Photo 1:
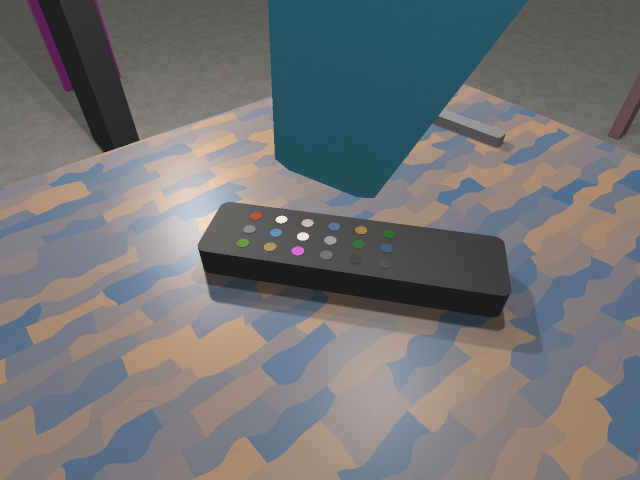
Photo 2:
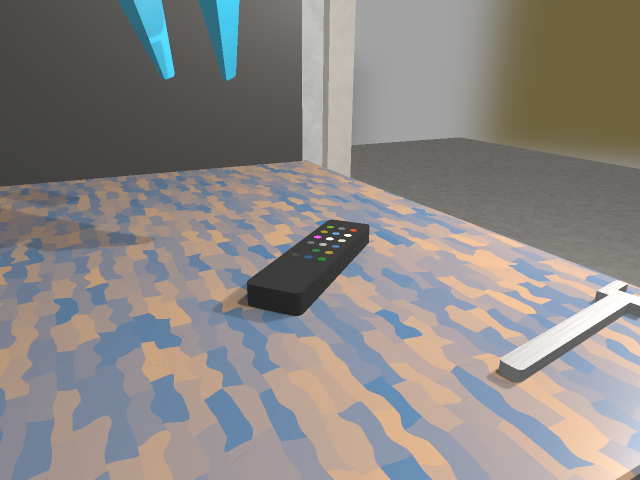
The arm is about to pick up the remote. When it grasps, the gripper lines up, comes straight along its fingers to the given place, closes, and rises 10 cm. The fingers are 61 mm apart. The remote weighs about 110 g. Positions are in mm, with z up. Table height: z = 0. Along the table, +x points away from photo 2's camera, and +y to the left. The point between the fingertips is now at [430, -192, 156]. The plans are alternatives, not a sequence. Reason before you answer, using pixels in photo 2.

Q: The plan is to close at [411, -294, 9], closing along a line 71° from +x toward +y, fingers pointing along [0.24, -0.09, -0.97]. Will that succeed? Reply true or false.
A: Open fingertips: [289, 250] and [354, 259]
Their height above the table: 9 mm
Way in: clear.
The fingers overlap it by 11 mm from their tips.
Width at the pads: 45 mm
Once gripped, the pads press on it head-on.
Weight: about 110 g
Center of mass: [317, 258]
The pads can hold that.
Answer: true

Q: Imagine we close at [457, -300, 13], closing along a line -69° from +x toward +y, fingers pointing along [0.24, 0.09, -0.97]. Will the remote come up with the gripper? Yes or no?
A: Open fingertips: [298, 237] and [356, 230]
Their height above the table: 13 mm
Way in: a finger hits the remote at [358, 227].
Answer: No
